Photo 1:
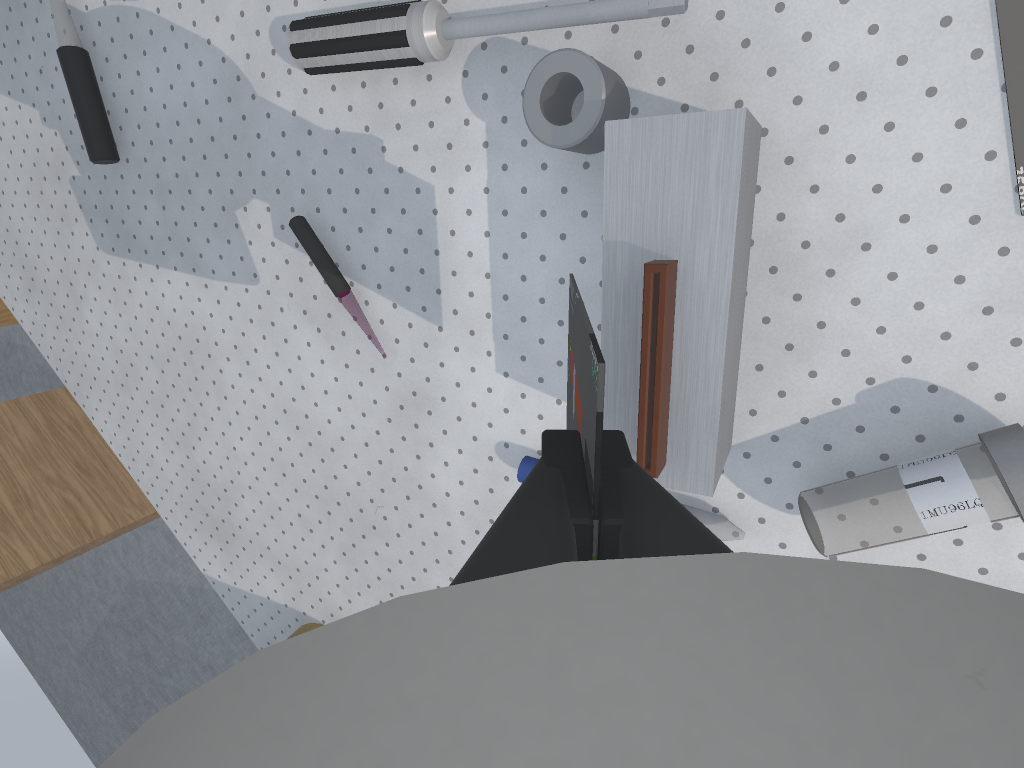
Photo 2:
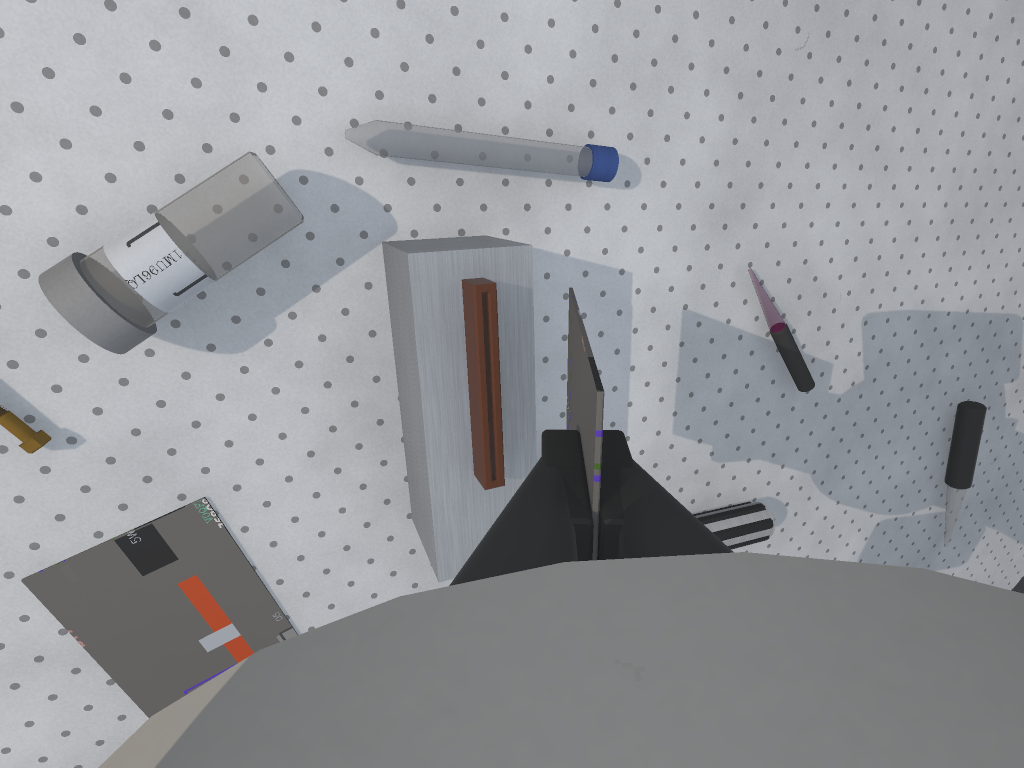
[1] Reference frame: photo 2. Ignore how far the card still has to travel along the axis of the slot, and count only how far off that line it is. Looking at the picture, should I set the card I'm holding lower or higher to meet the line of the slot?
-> lower
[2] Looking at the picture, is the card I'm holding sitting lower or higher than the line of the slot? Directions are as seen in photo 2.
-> higher
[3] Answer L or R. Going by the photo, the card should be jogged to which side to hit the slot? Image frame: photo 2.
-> L
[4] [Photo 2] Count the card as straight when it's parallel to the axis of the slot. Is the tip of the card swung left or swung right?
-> It's swung right.
